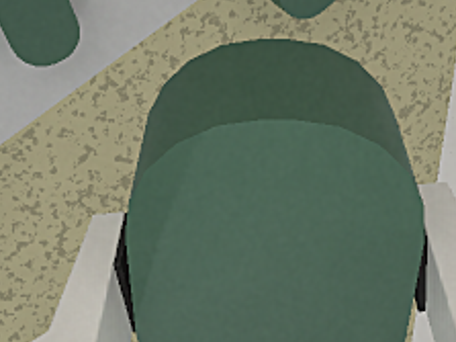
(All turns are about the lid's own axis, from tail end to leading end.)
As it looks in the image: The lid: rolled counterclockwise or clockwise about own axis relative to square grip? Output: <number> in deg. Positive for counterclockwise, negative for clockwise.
-7.2
